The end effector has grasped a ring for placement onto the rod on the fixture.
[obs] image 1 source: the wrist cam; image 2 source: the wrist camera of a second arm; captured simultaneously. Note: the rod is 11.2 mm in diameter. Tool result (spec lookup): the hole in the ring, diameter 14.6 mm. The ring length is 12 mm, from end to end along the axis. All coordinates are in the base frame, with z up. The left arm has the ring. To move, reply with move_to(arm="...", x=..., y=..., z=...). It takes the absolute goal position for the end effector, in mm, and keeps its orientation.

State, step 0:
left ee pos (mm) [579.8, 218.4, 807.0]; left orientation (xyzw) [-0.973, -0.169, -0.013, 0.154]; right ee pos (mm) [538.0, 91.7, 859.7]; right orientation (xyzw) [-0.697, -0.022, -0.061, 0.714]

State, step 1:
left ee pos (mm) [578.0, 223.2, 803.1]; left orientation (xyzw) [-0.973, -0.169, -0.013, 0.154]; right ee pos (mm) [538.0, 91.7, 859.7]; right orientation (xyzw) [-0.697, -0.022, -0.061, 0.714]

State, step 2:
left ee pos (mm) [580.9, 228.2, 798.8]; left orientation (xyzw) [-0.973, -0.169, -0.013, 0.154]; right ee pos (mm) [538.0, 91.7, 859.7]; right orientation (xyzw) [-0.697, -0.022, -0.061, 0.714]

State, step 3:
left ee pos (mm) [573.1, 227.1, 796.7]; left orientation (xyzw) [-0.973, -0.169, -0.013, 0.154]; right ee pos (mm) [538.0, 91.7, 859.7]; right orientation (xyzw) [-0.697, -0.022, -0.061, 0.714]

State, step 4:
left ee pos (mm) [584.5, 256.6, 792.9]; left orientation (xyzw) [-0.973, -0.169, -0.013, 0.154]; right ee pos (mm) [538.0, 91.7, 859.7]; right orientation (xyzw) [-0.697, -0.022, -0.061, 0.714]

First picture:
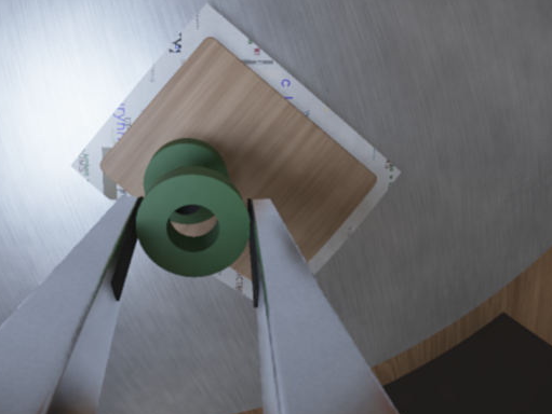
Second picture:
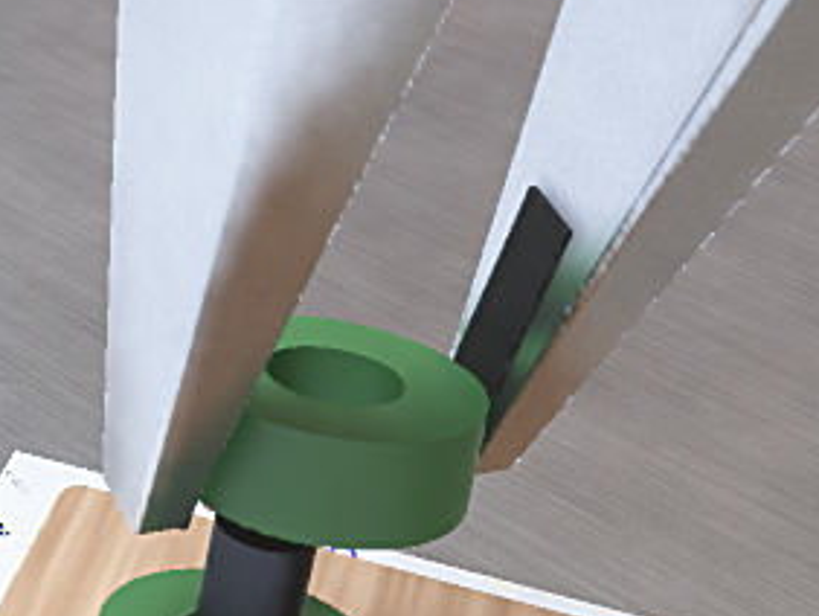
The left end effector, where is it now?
[584.5, 256.6, 792.9]
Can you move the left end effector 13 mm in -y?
move_to(arm="left", x=584.5, y=243.6, z=792.9)
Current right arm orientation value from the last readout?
[-0.697, -0.022, -0.061, 0.714]
